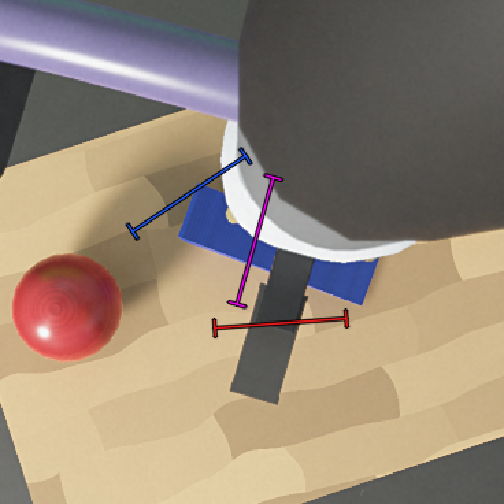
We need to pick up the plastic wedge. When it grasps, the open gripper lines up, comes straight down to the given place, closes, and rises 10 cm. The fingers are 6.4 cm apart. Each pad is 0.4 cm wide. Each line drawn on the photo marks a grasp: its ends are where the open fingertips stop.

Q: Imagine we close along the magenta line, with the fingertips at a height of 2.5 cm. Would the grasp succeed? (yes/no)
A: yes
